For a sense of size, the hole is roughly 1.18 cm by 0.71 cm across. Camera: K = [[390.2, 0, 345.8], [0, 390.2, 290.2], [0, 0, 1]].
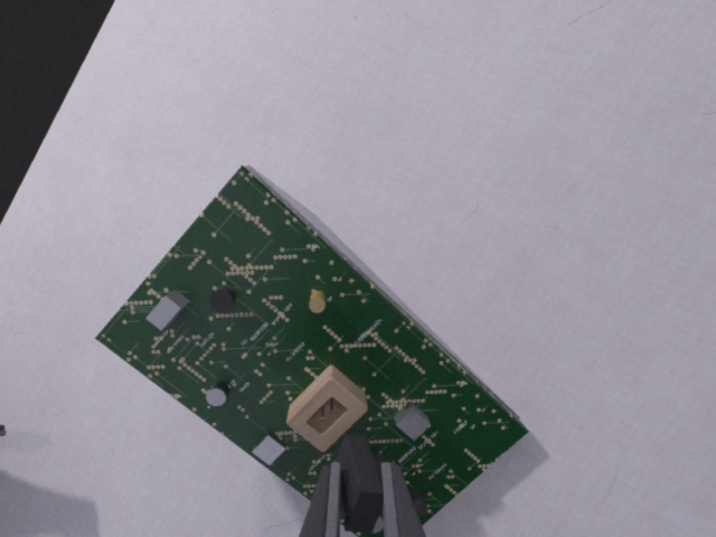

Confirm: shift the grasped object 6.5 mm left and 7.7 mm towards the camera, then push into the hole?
Not yet. Tilt the grasped object's tail end 8 deg left and 8 deg towards the camera, pivoting on its leading end. Twist it 27 deg clockwise, as seen from its tail end. Then make that move, and push it straight in.

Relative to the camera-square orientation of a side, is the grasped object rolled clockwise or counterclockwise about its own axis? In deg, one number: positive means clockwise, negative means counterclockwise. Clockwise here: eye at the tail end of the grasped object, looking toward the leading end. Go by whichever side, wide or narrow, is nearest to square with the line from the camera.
28

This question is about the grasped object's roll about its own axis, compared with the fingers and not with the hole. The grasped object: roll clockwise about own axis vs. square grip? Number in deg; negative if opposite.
19

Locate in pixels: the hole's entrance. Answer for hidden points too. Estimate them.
(327, 416)

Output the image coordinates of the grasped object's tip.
(350, 449)

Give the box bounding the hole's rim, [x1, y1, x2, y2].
[305, 395, 349, 436]

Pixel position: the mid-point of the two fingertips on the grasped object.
(361, 477)

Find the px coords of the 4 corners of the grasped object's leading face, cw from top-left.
(344, 432), (366, 435), (355, 466), (333, 464)

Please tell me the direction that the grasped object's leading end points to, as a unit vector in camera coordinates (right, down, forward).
[-0.18, -0.36, 0.91]

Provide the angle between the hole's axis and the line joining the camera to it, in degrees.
31

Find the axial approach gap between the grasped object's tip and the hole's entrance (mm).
5.6

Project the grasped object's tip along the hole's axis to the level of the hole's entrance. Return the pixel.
(349, 438)

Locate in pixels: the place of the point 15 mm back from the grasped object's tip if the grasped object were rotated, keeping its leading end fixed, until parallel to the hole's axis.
(352, 486)
